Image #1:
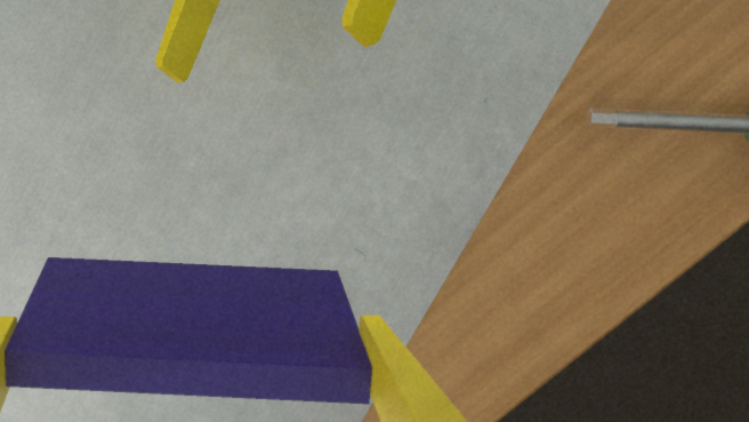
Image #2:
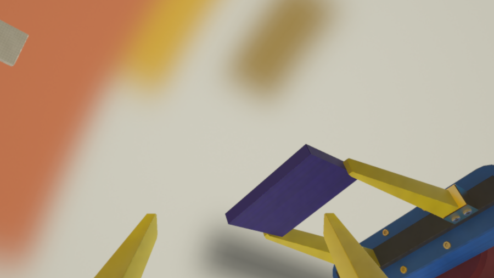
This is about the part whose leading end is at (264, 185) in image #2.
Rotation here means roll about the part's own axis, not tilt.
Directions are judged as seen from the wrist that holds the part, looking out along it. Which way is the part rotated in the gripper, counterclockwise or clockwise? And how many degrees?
clockwise, 3°
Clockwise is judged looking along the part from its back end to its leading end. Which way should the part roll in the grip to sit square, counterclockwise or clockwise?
counterclockwise
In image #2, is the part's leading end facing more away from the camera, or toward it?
toward
